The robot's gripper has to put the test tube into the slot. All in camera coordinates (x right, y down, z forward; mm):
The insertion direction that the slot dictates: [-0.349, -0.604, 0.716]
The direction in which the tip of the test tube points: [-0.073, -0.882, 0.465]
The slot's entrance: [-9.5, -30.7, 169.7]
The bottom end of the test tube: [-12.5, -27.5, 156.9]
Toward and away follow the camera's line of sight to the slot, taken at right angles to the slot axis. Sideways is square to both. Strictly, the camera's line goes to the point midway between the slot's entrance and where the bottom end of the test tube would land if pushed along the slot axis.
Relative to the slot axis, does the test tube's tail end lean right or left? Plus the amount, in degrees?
left, 23°
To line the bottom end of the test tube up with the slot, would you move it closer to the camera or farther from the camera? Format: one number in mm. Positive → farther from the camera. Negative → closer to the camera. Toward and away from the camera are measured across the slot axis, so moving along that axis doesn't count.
+8.2
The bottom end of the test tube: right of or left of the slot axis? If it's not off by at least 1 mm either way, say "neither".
left
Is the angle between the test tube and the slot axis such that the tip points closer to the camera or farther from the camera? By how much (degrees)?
closer, 14°
